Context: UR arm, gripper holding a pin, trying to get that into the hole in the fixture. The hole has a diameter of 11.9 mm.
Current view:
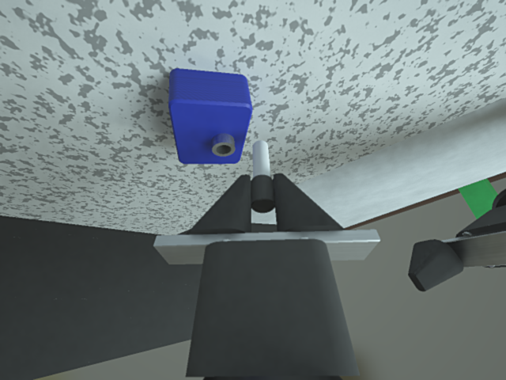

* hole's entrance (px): x=223, y=149
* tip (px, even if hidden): x=260, y=146
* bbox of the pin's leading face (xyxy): [253, 140, 266, 151]
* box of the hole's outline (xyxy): [216, 144, 231, 154]
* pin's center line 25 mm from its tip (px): x=261, y=169
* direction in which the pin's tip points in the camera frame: [-0.01, -0.75, 0.66]
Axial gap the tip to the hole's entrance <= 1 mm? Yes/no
no
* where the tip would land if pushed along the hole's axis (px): x=259, y=139
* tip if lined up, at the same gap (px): x=224, y=156
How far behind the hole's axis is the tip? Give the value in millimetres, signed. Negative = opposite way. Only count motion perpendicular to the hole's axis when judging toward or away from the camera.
-7
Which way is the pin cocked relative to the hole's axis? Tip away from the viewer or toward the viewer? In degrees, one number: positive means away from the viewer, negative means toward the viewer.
16
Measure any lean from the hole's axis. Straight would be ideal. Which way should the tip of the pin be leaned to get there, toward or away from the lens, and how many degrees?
Toward the lens, 16°
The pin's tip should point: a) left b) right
a
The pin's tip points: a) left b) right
b
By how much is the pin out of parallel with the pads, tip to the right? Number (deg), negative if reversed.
0
